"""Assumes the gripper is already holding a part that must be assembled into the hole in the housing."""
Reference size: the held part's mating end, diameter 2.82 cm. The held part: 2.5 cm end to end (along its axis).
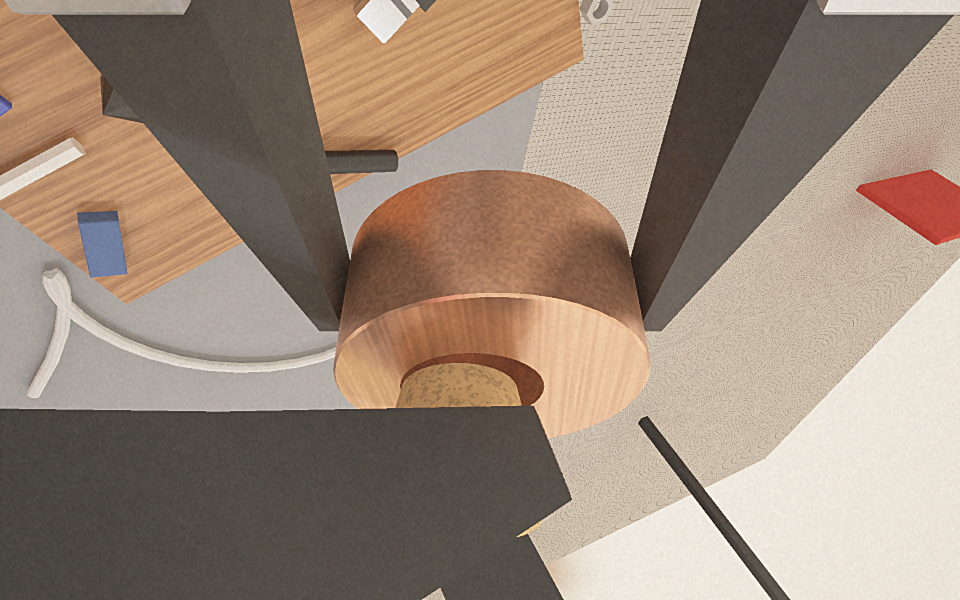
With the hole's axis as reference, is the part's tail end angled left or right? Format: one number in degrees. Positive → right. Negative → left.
0

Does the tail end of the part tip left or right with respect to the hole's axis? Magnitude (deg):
0°

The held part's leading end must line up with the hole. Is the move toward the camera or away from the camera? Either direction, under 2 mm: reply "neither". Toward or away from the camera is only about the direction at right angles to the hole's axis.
neither

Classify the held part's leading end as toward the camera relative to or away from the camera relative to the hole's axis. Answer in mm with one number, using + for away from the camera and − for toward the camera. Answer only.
0.5
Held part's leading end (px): (459, 391)
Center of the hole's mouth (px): (472, 389)
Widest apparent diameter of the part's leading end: 115 px
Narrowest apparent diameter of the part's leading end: 53 px
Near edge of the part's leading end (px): (459, 363)
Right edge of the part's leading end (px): (517, 392)
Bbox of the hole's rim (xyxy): [400, 353, 543, 418]
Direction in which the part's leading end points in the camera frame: [0.00, -0.82, 0.58]
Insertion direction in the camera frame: [0.00, -0.82, 0.57]
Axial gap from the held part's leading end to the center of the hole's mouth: 0.3 mm
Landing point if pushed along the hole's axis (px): (459, 390)
